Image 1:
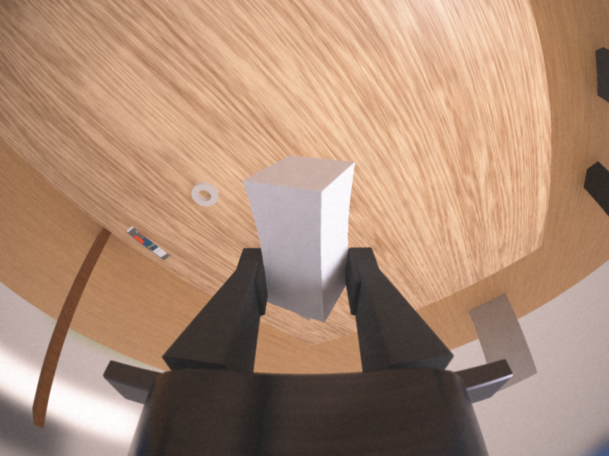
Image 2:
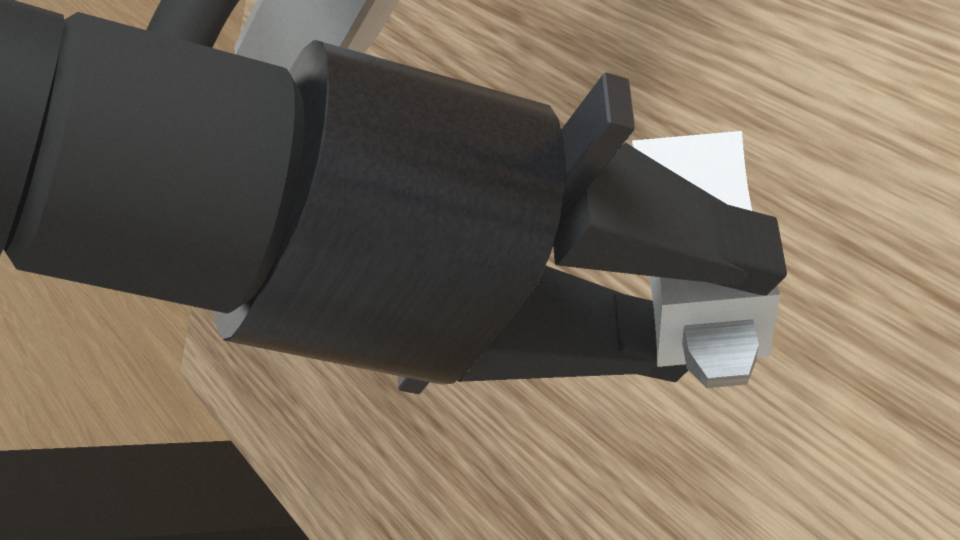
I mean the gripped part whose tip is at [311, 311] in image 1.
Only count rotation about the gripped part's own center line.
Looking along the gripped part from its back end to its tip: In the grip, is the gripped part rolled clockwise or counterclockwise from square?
Clockwise
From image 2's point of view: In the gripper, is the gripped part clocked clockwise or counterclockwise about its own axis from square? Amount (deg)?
Counterclockwise, 27°
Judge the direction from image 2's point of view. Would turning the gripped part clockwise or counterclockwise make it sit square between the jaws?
Clockwise
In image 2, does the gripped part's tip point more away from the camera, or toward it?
Toward
